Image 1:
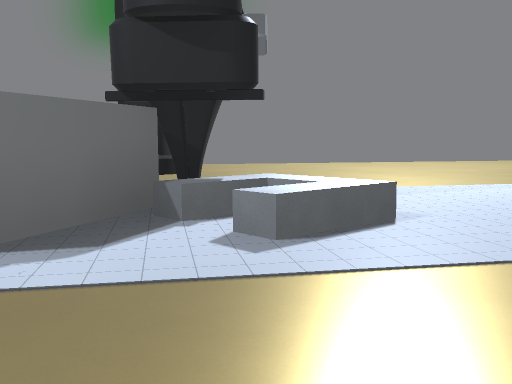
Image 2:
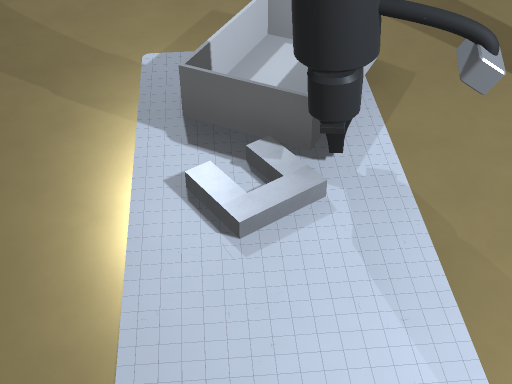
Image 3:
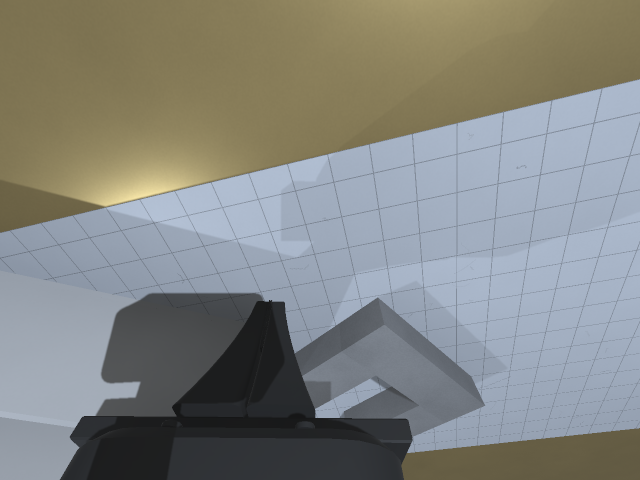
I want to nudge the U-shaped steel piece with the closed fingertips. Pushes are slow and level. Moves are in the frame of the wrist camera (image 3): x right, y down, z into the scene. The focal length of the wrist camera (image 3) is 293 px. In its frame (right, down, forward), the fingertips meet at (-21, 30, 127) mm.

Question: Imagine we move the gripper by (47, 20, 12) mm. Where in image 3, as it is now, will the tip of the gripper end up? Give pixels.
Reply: (375, 346)

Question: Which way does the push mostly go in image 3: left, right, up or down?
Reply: right

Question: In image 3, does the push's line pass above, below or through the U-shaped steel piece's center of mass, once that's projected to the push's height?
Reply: Above it

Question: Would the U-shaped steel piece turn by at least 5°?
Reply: Yes

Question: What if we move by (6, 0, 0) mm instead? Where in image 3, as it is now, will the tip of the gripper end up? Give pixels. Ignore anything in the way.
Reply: (286, 309)

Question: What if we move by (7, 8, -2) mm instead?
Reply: (287, 330)

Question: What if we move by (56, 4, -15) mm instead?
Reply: (411, 329)

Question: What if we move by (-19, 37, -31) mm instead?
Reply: (199, 444)

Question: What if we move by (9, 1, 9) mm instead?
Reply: (295, 307)
